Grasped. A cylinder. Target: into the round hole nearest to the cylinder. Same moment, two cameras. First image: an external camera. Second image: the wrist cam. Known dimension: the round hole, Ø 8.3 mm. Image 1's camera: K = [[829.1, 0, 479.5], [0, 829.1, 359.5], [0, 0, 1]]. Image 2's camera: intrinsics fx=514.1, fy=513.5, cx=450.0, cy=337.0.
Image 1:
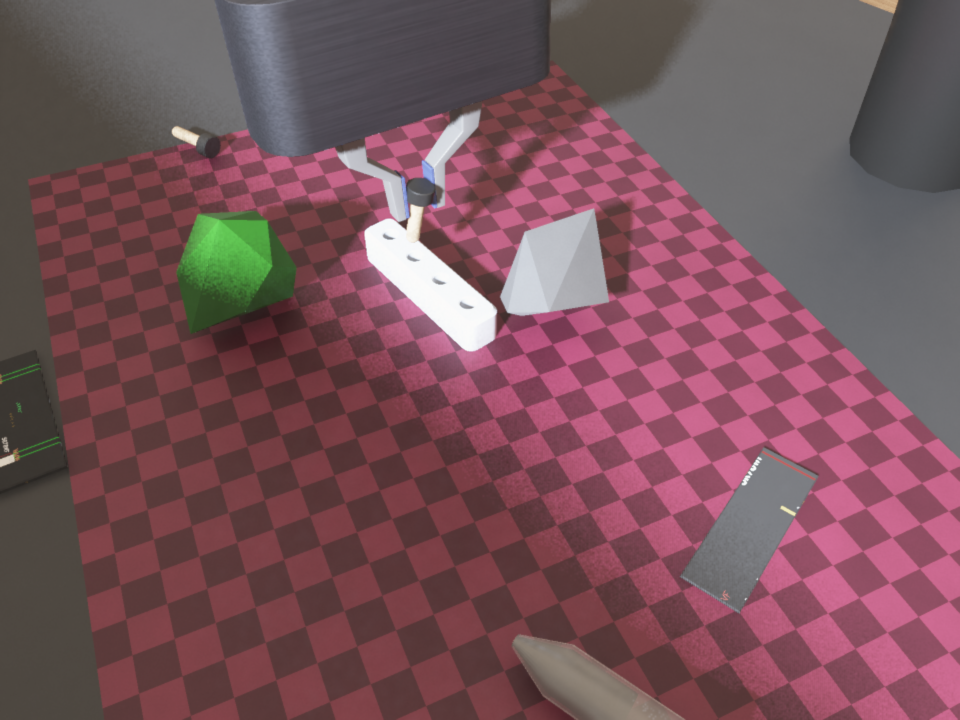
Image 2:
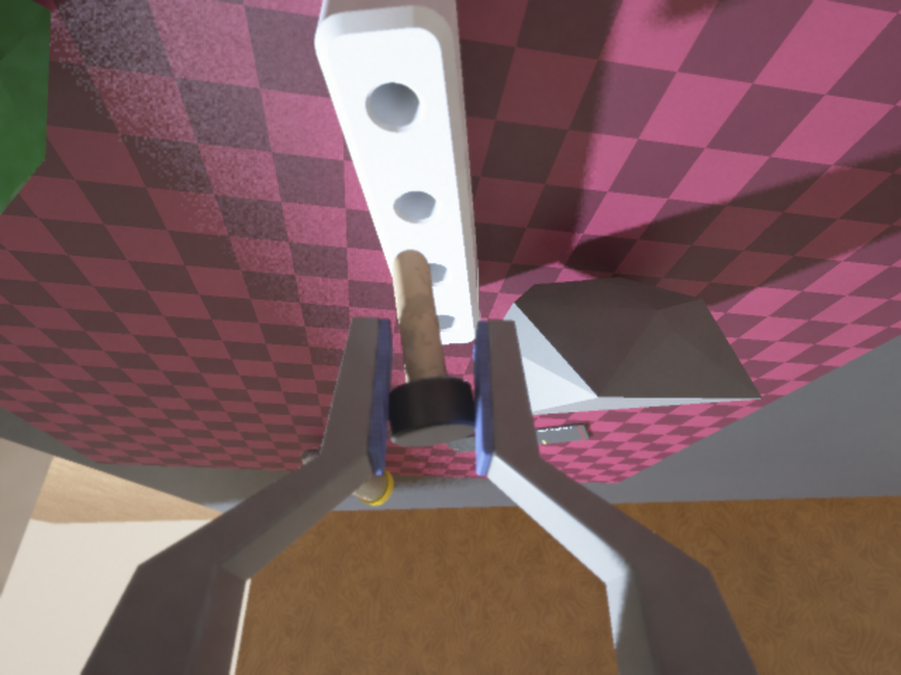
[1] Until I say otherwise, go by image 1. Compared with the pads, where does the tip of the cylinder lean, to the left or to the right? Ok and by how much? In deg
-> left, 9°

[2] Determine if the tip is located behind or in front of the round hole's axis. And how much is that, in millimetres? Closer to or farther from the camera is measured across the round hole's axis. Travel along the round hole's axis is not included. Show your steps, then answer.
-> Image 1: tip at [411, 241], round hole at [415, 255]
Image 2: tip at [408, 252], round hole at [417, 208]
Let g be the gap along the axis, d the offset away from image 1's camera, and s the offset to the right in image 1
s ≈ -1.1 mm
In image 1 it looks 7.6 mm out along the axis: 0.76 g + 0.65 d = 7.6
In image 2 it looks 8.1 mm out along the axis: 0.73 g - 0.63 d + 0.26 s = 8.1
Solving: g = 10.7 mm, d = -0.9 mm
Answer: in front, 0.9 mm

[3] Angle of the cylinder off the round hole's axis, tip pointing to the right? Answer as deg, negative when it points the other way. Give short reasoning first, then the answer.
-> Tip at [411, 241]
30 mm back along its center line: [419, 194]
If it were straight, that would be at [408, 193]
The difference has a component of 11.2 px to the right
At about 2.05 px/mm, that's 11.2 / 2.05 = 5.5 mm
Its back end leans asin(5.5 / 30) = 11° that way, so its tip points to the left
Answer: -11

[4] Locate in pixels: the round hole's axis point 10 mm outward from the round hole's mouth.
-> [413, 241]

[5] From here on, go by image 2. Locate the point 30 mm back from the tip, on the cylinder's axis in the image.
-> [431, 405]

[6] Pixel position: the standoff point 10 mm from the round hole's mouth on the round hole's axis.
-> [415, 248]

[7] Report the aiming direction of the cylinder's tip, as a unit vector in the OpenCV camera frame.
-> [-0.16, -0.91, 0.39]

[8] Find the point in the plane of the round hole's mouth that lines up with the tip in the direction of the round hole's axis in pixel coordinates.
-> [410, 209]

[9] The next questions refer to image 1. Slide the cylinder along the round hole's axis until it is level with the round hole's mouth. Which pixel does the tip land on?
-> [413, 257]
